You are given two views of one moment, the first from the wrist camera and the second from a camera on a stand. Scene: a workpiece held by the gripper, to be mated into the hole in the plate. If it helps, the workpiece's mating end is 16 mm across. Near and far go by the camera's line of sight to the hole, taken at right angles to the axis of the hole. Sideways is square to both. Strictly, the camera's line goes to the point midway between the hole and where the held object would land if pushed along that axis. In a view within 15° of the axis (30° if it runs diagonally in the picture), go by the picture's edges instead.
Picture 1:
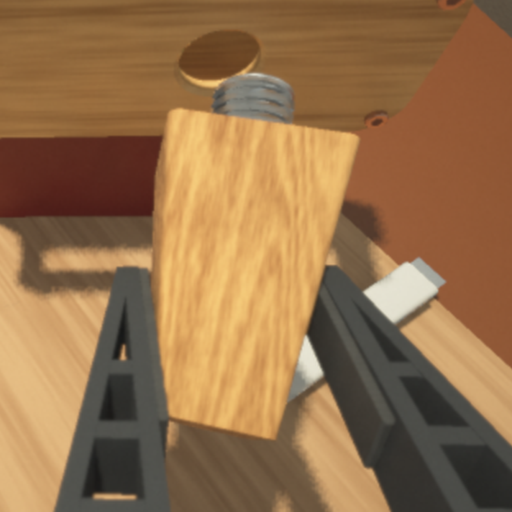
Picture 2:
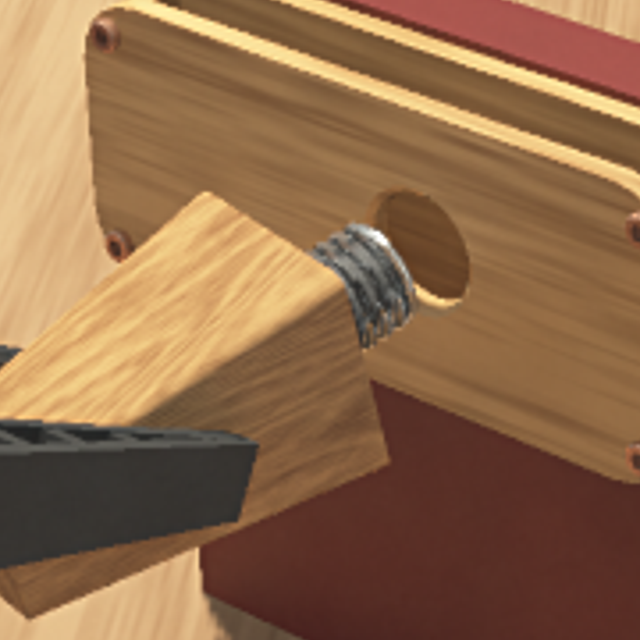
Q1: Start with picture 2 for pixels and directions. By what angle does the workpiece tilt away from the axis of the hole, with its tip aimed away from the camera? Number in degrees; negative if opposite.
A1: -17
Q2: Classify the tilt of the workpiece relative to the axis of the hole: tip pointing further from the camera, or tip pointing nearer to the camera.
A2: nearer
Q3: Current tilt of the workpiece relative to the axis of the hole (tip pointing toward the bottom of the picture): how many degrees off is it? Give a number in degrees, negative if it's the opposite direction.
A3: -2
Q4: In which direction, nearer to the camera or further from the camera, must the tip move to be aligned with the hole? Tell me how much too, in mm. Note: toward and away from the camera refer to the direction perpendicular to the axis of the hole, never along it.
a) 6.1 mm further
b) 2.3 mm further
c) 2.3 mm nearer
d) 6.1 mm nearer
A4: a
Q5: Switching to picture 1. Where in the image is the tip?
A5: (253, 94)
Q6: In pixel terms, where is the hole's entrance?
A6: (219, 65)
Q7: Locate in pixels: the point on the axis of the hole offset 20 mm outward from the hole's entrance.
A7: (230, 137)
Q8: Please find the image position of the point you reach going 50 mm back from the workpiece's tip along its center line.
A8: (218, 336)
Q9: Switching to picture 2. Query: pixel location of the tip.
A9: (383, 271)
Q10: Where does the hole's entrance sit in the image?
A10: (416, 252)
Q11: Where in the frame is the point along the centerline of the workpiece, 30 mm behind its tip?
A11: (203, 385)
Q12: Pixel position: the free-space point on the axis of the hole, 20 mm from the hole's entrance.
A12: (318, 309)
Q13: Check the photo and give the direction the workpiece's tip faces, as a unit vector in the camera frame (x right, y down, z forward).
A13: [0.74, -0.46, 0.50]
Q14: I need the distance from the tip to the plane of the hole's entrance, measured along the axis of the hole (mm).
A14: 12.2 mm
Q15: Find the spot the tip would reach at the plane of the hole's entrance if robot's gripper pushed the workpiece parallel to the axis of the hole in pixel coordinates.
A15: (442, 237)
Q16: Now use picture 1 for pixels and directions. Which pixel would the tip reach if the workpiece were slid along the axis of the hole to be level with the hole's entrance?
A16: (245, 50)
